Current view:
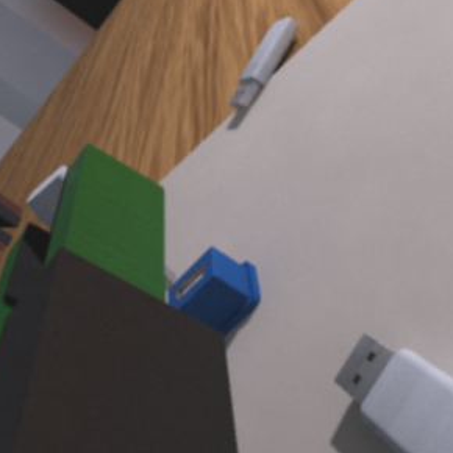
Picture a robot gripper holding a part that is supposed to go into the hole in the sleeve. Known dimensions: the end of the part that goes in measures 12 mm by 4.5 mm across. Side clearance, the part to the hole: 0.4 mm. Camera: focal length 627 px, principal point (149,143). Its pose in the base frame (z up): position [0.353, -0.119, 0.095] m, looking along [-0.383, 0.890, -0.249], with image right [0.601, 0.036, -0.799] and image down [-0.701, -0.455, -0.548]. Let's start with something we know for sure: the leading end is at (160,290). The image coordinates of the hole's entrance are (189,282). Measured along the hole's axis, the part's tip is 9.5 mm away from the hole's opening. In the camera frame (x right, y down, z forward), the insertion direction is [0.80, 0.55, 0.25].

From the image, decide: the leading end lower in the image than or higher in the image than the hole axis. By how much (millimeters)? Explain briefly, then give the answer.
Leading end at (160,290), hole at (189,282)
Gap along the axis ≈ 9.5 mm
Pushed straight in, it lands at (186,306)
Its miss has a component of 22.2 px down in the image
Scale that way ≈ 3.45 px/mm
Offset = 22.2 / 3.45 = 6.4 mm
Answer: 6.4 mm lower
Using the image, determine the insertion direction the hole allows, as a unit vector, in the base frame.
[0.00, 0.00, -1.00]
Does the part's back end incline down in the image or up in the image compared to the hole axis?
Up
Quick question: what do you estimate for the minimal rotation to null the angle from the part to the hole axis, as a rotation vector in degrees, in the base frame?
[5, -9, 0]
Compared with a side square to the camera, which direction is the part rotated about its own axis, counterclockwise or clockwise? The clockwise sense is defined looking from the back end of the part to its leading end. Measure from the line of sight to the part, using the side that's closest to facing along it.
Clockwise
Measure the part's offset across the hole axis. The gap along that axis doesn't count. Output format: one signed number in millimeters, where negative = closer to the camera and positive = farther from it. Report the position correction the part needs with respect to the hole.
6.9
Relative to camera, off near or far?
Near
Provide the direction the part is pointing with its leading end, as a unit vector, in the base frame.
[-0.15, -0.08, -0.98]
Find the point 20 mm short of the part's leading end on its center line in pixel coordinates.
(111,245)
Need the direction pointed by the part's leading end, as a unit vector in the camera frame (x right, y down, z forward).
[0.69, 0.69, 0.23]
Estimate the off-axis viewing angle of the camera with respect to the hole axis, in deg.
66
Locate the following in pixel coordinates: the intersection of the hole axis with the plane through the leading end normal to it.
(164,266)
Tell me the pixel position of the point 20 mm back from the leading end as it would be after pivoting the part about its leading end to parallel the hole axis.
(103,255)
